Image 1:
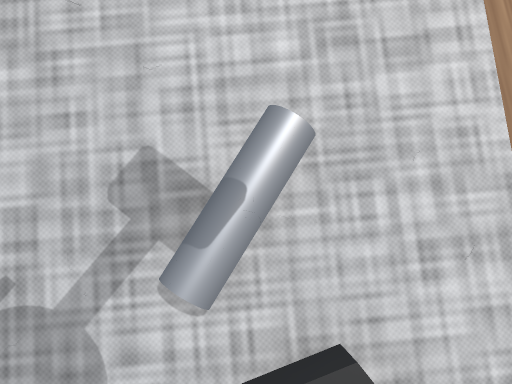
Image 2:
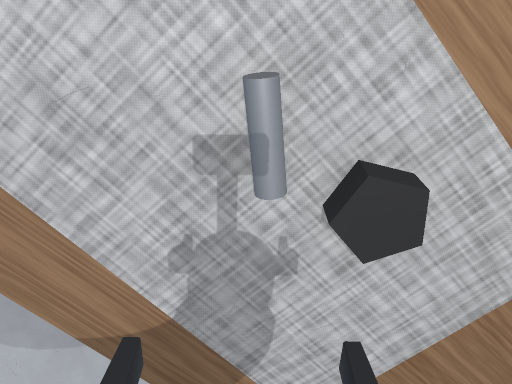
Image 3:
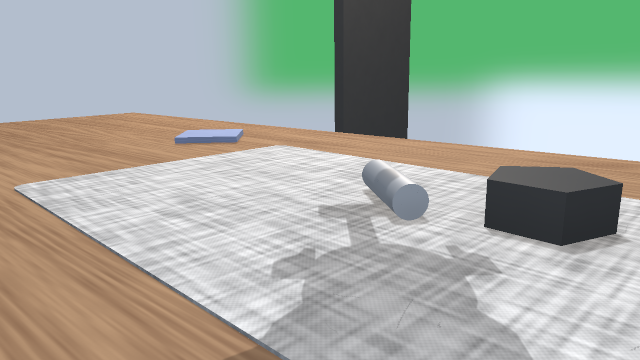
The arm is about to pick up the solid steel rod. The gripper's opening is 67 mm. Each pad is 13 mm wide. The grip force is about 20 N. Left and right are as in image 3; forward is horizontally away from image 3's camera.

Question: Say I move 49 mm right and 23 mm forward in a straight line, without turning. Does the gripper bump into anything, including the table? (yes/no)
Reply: no
